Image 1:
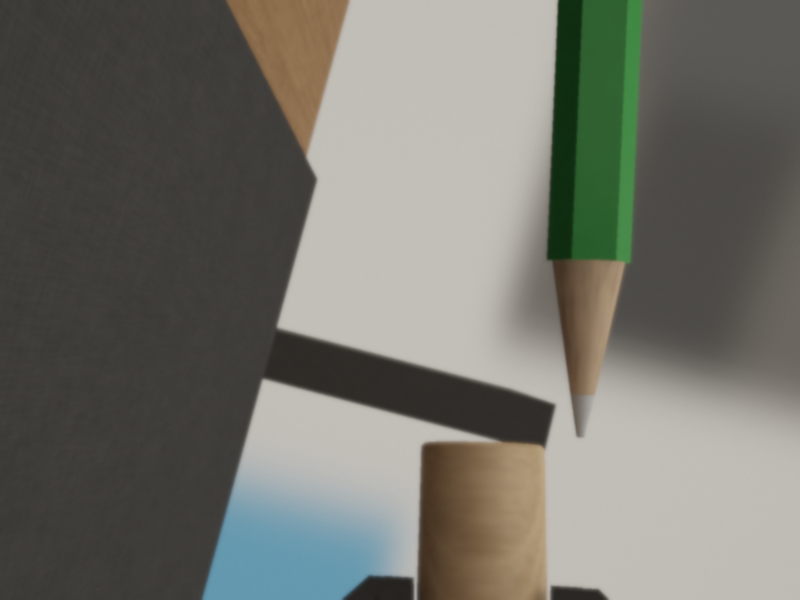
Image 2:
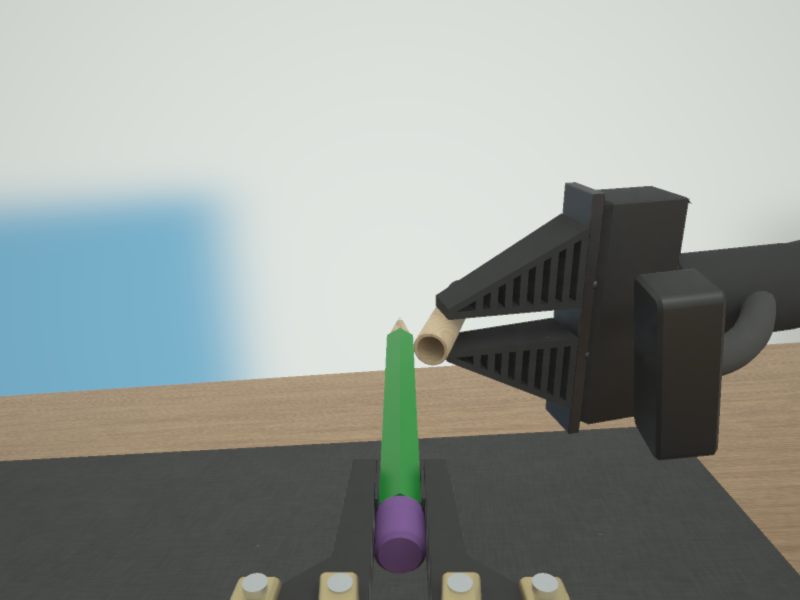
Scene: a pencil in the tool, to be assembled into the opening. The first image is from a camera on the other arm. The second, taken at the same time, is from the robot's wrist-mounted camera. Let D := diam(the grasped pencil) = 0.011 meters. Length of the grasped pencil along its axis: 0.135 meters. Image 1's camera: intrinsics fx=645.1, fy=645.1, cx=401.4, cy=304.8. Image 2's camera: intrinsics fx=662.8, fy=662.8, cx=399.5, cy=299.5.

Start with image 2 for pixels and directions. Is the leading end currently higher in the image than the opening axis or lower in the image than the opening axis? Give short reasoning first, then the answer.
Leading end at (400, 318), opening at (430, 349)
Gap along the axis ≈ 2.0 mm
Pushed straight in, it lands at (401, 316)
Its miss has a component of 29.7 px toward the top of the picture
Scale that way ≈ 2.27 px/mm
Offset = 29.7 / 2.27 = 13.1 mm
Answer: higher
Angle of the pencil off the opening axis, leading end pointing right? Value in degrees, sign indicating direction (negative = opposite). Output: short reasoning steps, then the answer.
Leading end at (400, 318)
50 mm back along its center line: (400, 373)
If it were straight, that would be at (358, 375)
The difference has a component of 40.1 px right
At about 2.93 px/mm, that's 40.1 / 2.93 = 13.7 mm
Its back end leans asin(13.7 / 50) = 16° that way, so its leading end points left
Answer: -16
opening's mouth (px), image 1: (482, 444)
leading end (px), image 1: (580, 437)
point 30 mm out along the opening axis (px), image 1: (483, 210)
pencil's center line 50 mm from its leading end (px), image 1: (596, 64)
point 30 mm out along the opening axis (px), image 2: (411, 384)
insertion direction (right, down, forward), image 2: [0.27, -0.35, 0.89]
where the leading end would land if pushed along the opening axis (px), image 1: (580, 452)
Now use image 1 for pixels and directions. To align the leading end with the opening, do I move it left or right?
left
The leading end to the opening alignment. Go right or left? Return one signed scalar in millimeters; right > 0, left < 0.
-12.2
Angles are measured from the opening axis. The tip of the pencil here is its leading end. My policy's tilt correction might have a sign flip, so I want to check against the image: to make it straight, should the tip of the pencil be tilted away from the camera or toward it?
The tip should be tilted toward the camera.
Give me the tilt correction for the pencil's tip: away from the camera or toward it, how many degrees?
Toward the camera, 16°
